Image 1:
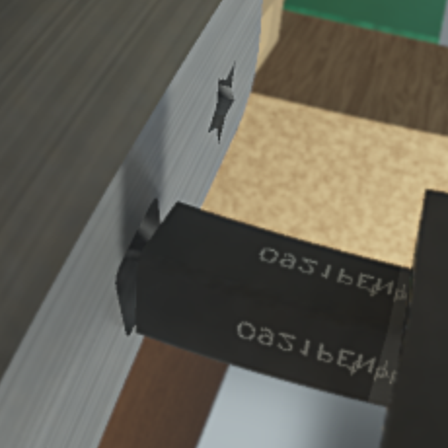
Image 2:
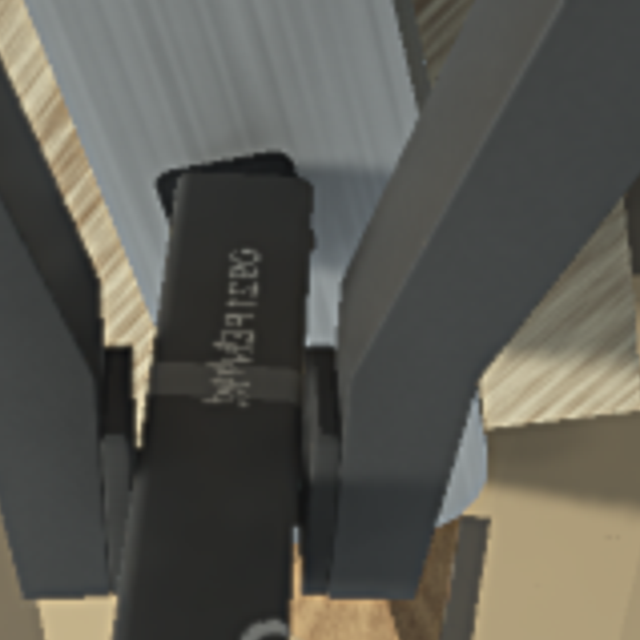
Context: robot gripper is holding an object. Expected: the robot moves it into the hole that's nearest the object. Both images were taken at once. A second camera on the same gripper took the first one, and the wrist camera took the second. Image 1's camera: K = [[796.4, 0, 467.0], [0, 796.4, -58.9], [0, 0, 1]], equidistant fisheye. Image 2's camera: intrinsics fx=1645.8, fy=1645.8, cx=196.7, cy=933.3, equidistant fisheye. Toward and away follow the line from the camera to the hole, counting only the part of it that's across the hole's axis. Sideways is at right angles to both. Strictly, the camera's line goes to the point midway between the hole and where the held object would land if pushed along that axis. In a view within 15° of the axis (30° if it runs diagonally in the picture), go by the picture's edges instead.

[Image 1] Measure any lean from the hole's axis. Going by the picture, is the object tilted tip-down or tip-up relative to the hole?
tip-up
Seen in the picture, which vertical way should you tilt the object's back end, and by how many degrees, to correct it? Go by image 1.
Up, 2.2°
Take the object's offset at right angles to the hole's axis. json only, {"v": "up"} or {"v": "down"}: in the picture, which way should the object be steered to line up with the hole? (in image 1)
{"v": "down"}
